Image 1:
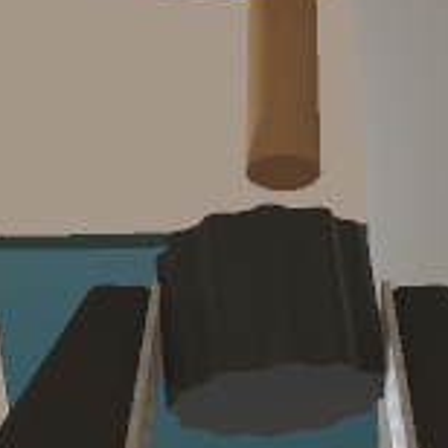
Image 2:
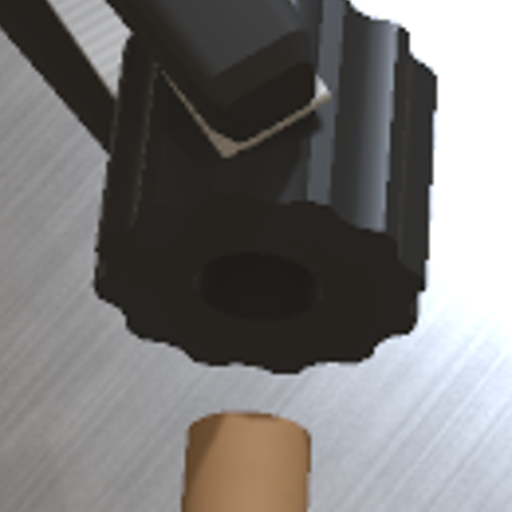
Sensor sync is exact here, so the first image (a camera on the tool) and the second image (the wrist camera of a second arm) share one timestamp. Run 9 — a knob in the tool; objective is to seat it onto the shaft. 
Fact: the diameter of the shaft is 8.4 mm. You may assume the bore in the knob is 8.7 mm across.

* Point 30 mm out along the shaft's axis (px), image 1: (284, 426)
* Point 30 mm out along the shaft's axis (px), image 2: (276, 54)
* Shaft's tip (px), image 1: (283, 173)
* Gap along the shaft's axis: 10 mm
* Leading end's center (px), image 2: (257, 287)
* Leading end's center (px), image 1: (262, 253)
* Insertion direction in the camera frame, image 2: [-0.07, 0.86, -0.51]
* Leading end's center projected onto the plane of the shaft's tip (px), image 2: (248, 422)

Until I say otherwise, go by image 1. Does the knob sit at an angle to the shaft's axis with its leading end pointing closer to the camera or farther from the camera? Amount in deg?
Closer, 0.4 deg
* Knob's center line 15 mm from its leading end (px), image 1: (276, 381)
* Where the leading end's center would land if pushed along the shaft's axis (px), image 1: (262, 174)

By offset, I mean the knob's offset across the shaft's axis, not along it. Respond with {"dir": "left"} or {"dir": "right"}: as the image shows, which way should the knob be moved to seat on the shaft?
{"dir": "right"}
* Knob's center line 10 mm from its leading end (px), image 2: (269, 167)
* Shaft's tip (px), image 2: (249, 436)

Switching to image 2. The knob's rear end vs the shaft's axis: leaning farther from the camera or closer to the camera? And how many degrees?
Farther, 5.8 deg

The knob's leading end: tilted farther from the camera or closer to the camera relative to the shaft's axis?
Closer
